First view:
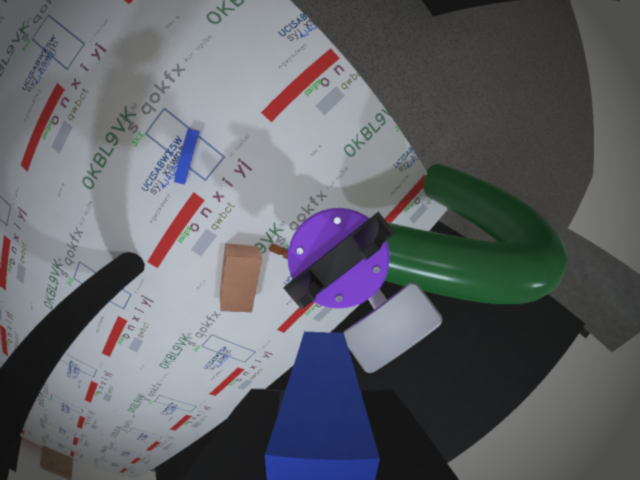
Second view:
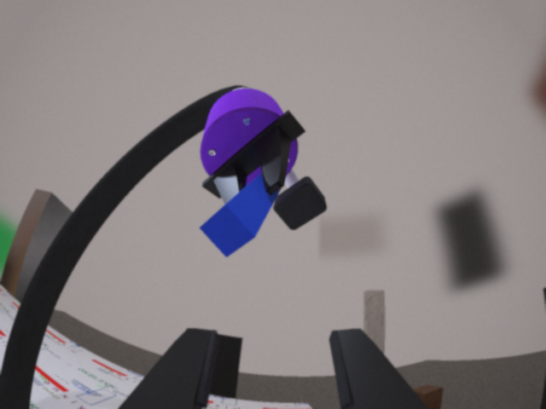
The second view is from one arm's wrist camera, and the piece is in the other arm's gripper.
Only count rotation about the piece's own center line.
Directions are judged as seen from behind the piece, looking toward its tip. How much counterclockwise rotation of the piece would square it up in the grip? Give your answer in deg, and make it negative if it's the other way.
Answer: 2

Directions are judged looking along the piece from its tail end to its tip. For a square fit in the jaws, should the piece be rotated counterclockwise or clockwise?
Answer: counterclockwise
